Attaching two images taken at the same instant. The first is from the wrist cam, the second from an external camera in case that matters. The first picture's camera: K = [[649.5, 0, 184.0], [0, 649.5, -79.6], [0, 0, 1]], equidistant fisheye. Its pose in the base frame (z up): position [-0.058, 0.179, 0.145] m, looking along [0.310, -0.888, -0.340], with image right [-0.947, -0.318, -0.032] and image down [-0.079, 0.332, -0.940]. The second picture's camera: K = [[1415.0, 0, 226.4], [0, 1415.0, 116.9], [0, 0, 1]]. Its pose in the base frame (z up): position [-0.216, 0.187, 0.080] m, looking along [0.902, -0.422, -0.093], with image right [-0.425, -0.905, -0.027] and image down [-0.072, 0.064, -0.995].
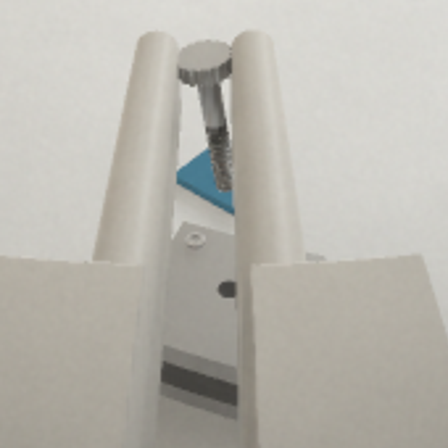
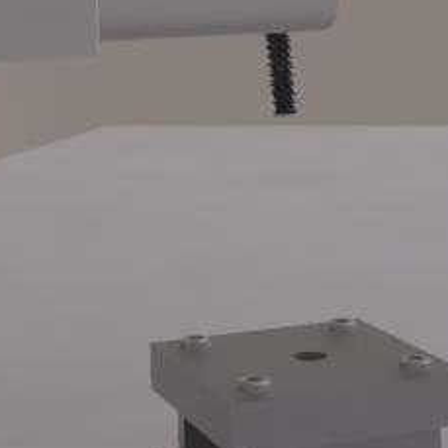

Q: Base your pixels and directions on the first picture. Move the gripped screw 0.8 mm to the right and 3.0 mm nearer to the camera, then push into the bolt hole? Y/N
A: No. That move goes the wrong way. Tilt the gripped screw's upper end 8 degrees to the right, pivoting on its tip. Shift the gripped screw 0.8 mm to the right and 3.0 mm further from the camera. Then slide it straight in.
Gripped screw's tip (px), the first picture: (226, 185)
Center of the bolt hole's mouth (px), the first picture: (229, 289)
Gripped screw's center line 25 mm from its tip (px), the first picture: (206, 74)
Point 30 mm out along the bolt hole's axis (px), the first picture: (230, 196)
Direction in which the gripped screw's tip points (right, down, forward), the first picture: [0.16, 0.93, 0.32]
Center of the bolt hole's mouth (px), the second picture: (310, 356)
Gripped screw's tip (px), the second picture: (285, 115)
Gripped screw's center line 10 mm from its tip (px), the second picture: (278, 47)
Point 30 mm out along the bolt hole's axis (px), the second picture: (305, 155)
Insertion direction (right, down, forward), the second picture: [0.03, 1.00, 0.09]
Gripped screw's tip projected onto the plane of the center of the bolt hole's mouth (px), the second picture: (291, 359)
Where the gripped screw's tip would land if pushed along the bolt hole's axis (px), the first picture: (225, 299)
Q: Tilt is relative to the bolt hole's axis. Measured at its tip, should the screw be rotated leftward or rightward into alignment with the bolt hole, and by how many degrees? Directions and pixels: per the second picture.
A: Leftward, 5°
